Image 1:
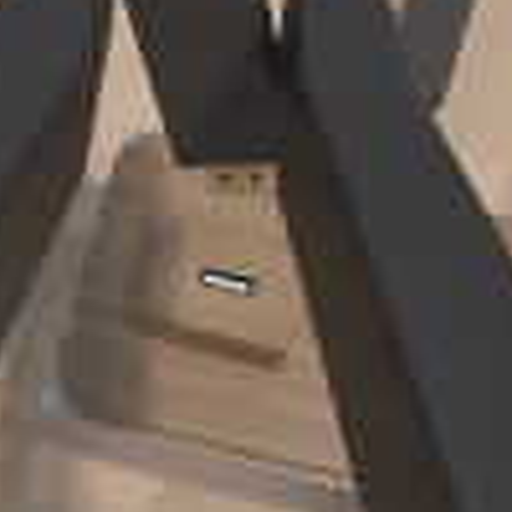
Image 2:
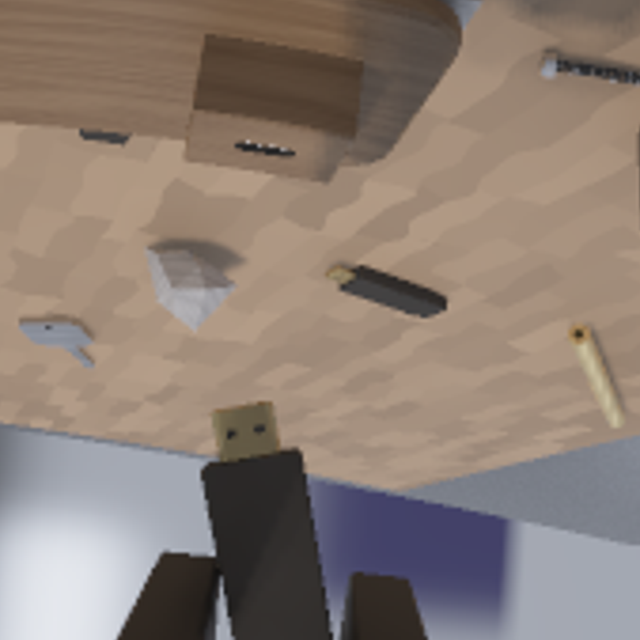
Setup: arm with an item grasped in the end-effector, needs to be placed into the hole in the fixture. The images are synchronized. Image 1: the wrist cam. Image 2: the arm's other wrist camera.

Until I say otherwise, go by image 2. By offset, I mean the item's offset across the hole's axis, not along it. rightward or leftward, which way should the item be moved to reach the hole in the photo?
leftward
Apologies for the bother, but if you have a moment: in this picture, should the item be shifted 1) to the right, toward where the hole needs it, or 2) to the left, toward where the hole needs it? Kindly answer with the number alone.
2
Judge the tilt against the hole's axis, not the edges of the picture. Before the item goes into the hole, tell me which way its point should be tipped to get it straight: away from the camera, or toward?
Away
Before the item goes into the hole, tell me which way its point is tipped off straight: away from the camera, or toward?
Toward
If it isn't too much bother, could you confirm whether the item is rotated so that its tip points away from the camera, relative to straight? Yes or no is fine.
No
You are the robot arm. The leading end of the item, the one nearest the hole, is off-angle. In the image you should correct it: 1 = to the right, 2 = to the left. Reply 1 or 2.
1
